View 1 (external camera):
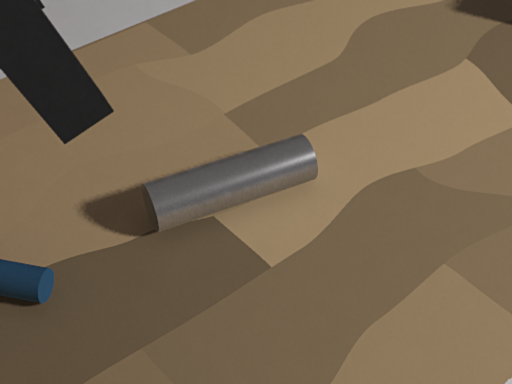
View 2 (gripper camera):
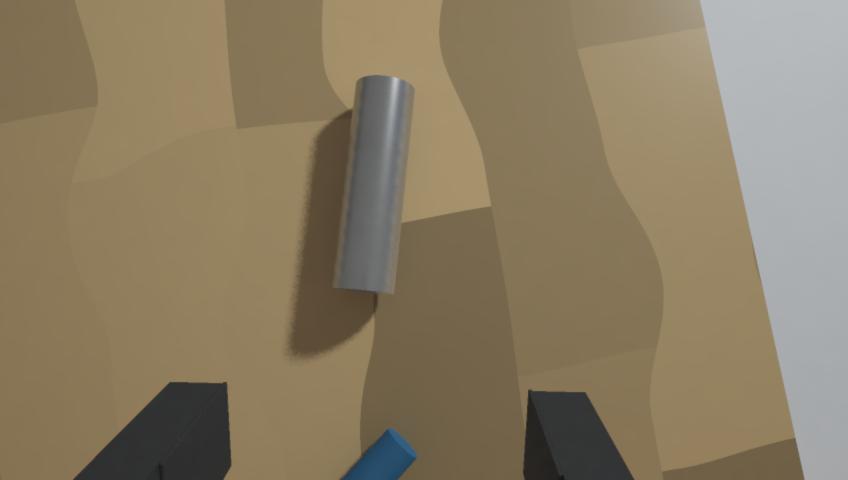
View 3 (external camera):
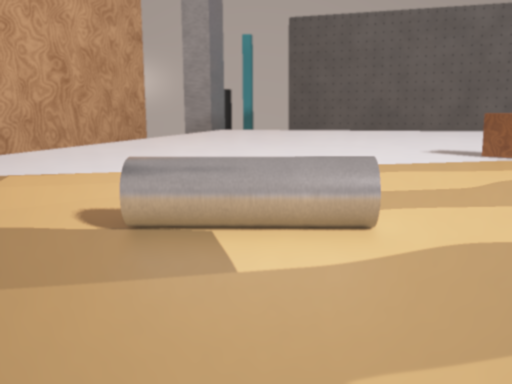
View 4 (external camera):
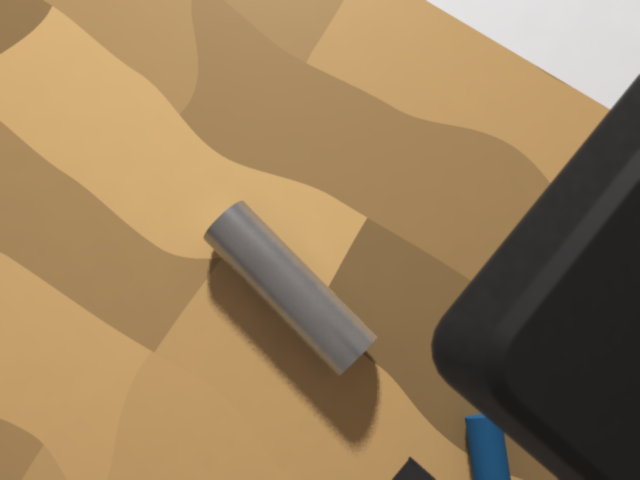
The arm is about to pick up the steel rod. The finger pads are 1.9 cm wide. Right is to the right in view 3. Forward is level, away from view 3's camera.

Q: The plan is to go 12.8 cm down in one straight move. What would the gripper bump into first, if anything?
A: The table
